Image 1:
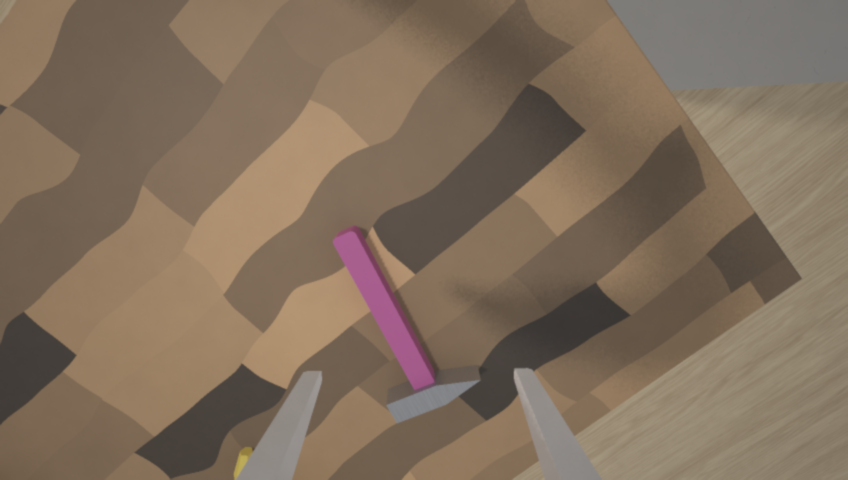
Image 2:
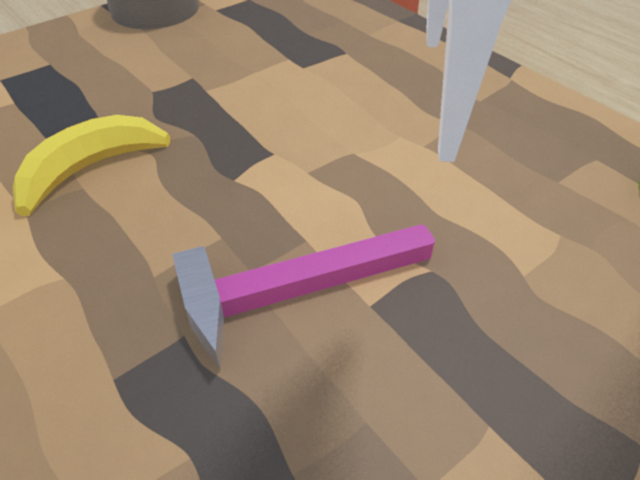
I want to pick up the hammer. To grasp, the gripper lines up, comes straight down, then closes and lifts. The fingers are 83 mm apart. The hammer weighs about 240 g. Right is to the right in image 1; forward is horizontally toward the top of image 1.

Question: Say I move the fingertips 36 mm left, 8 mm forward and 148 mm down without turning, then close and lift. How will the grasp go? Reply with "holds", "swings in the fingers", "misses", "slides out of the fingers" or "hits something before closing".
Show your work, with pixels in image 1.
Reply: Open fingertips: (316, 245) and (424, 244)
Their height above the table: 9 mm
Way in: clear.
The fingers overlap it by 7 mm from their tips.
Width at the pads: 21 mm
Once gripped, the pads press on it about 20° from head-on.
Weight: about 240 g
Center of mass: (422, 384), 137 mm horizontally from the middle of where it's gripped
That's more twist than the pads can resist.
Answer: swings in the fingers
